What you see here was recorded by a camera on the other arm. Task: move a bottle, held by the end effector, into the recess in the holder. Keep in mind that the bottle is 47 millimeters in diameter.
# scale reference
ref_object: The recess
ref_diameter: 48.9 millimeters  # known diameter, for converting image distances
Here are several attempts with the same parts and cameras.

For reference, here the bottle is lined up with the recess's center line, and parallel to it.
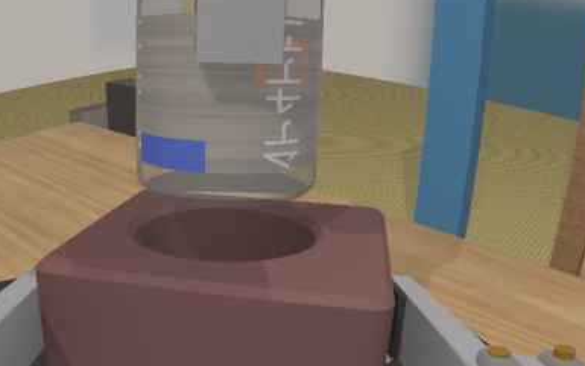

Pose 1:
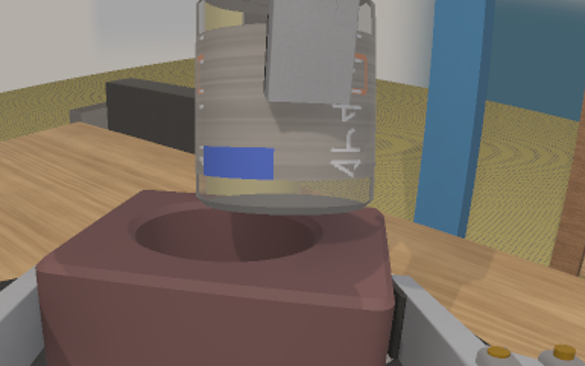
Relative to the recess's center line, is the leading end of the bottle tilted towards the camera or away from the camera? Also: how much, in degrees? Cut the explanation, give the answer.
8° towards
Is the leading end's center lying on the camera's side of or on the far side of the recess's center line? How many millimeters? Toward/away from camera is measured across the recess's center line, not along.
0.8 mm to the camera's side
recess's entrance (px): [225, 226]
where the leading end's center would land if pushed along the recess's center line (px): [283, 229]
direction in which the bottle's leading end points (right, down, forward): [0.00, 0.99, 0.17]

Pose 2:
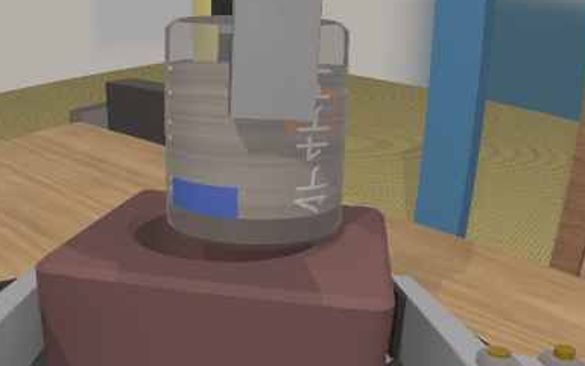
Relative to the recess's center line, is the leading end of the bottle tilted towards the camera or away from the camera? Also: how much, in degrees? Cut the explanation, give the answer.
1° towards
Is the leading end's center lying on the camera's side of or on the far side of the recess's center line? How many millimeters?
1.2 mm to the far side
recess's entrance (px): [225, 226]
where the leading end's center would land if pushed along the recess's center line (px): [253, 225]
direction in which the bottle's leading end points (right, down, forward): [-0.01, 0.96, 0.30]

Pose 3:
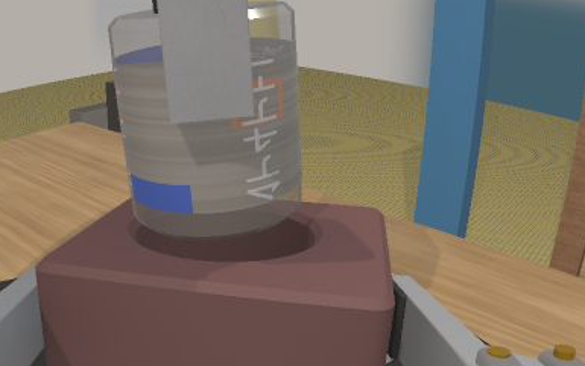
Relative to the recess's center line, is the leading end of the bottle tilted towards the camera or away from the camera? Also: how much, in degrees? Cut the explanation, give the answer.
8° away
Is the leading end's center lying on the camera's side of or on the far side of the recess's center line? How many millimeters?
6.3 mm to the far side
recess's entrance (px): [225, 226]
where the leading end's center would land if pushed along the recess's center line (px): [217, 219]
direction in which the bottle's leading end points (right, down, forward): [0.07, 0.90, 0.43]

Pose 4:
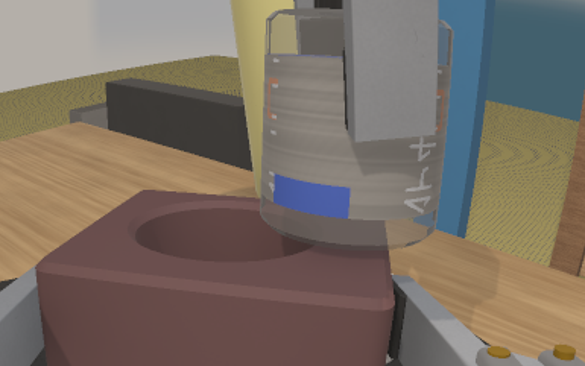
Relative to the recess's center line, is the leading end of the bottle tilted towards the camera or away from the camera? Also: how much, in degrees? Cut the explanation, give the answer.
0°
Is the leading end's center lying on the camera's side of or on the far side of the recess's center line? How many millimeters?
0.4 mm to the camera's side
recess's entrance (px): [225, 226]
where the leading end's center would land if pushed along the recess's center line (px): [346, 233]
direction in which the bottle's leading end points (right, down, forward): [-0.02, 0.95, 0.31]

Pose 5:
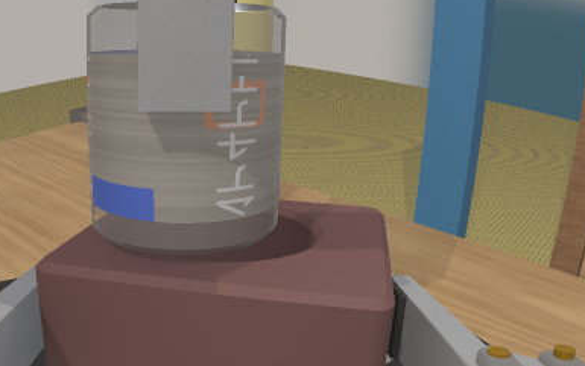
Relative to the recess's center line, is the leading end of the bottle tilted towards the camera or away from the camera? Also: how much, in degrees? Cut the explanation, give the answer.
1° away
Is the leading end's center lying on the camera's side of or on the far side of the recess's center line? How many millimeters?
8.3 mm to the camera's side
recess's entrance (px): [225, 226]
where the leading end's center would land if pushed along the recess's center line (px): [184, 235]
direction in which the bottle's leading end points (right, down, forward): [-0.03, 0.95, 0.32]

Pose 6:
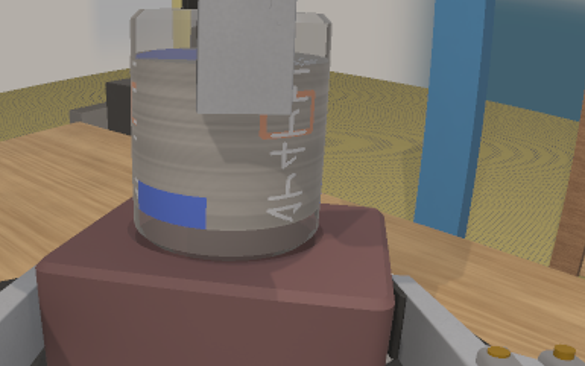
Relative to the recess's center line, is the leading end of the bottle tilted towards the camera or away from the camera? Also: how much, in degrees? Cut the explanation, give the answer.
4° away
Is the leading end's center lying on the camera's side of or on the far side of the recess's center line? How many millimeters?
7.1 mm to the camera's side
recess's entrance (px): [225, 226]
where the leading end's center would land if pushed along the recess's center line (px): [225, 234]
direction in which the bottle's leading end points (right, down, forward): [-0.03, 0.93, 0.38]

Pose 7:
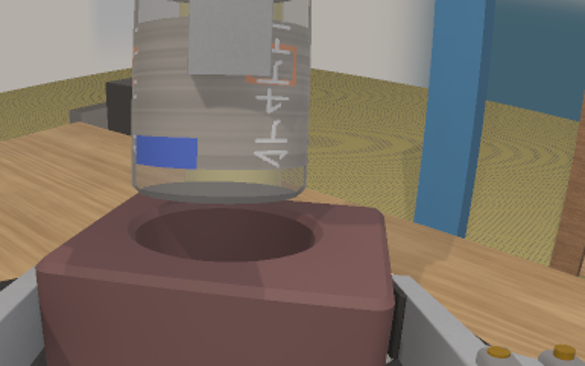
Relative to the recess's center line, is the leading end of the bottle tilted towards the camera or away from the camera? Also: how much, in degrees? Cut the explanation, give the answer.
6° towards
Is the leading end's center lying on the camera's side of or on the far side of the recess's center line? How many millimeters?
2.6 mm to the far side
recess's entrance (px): [225, 226]
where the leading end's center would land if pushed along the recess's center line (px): [218, 223]
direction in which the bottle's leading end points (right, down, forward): [-0.02, 0.98, 0.20]
